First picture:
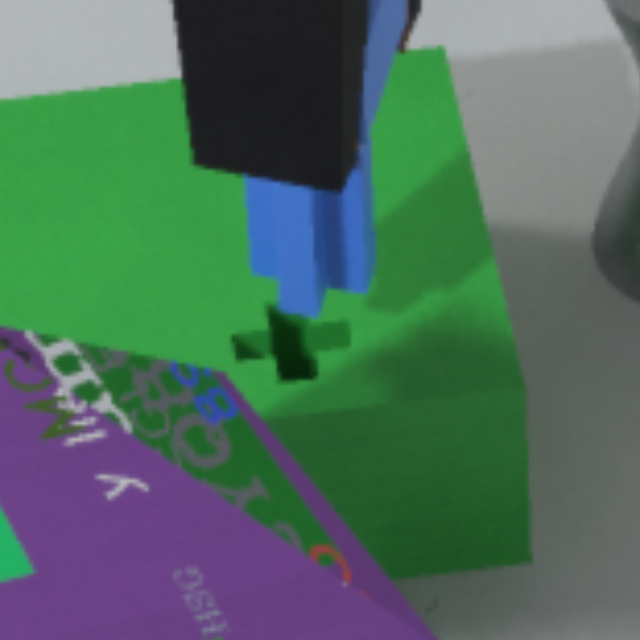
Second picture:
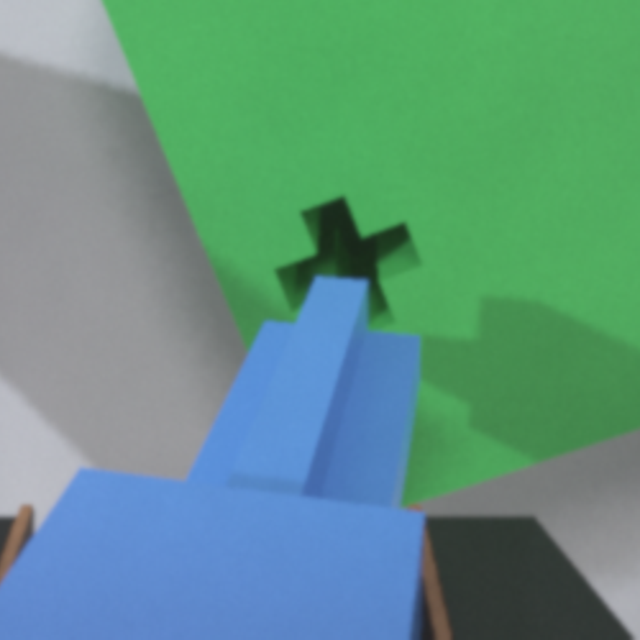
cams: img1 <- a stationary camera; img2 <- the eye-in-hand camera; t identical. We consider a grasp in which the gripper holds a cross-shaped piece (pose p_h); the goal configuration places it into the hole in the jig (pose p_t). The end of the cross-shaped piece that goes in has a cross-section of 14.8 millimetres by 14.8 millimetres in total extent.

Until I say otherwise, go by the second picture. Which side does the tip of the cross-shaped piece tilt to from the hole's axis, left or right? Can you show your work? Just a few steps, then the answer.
Tip at (342, 349)
30 mm back along its center line: (276, 555)
If it were straight, that would be at (341, 539)
The difference has a component of 65.3 px left
At about 14.85 px/mm, that's 65.3 / 14.85 = 4.4 mm
Its tail end leans asin(4.4 / 30) = 8° that way, so its tip points right
Final answer: Right

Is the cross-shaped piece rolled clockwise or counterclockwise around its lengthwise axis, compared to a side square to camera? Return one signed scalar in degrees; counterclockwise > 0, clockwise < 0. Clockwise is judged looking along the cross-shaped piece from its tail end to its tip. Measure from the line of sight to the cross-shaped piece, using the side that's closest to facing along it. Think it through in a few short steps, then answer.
Across its tip, its midline runs from (271, 342) to (414, 356)
Square to the camera, that would run from (274, 324) to (411, 375)
So it's rolled about 16° counterclockwise
Final answer: 16

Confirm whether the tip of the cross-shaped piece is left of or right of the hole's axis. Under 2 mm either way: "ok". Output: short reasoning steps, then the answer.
Tip at (342, 349), hole at (348, 267)
Gap along the axis ≈ 12.7 mm
Pushed straight in, it lands at (342, 299)
Its miss has a component of 5.8 px left
Scale that way ≈ 9.34 px/mm
Offset = 5.8 / 9.34 = 0.6 mm
Final answer: ok

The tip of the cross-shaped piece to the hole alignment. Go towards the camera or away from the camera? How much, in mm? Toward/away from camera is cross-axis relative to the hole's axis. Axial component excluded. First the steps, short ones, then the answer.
The second picture: tip at (342, 349), hole at (348, 267)
The first picture: tip at (313, 272), hole at (292, 340)
Let g be the gap along the axis, d the offset away from the second picture's camera, and s the offset to the right in the second picture
s ≈ -0.6 mm
In the second picture it looks 7.7 mm out along the axis: 0.34 g + 0.94 d + 0.01 s = 7.7
In the first picture it looks 8.3 mm out along the axis: 0.74 g - 0.2 d + 0.64 s = 8.3
Solving: g = 12.7 mm, d = 3.6 mm
Final answer: Towards, 3.6 mm

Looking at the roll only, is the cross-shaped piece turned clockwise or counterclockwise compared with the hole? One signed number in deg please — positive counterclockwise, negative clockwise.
-22

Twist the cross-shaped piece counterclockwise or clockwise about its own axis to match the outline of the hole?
Counterclockwise

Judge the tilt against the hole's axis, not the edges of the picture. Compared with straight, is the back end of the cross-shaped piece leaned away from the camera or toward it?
Away from the camera

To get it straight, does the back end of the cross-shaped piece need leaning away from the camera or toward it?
Toward the camera
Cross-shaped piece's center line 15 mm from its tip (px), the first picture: (309, 194)
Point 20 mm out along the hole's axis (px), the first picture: (283, 221)
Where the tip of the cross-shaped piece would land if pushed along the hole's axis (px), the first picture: (319, 347)

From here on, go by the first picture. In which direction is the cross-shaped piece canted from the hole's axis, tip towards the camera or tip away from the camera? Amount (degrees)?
Away, 9°

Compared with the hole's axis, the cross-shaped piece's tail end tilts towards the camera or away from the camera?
Towards
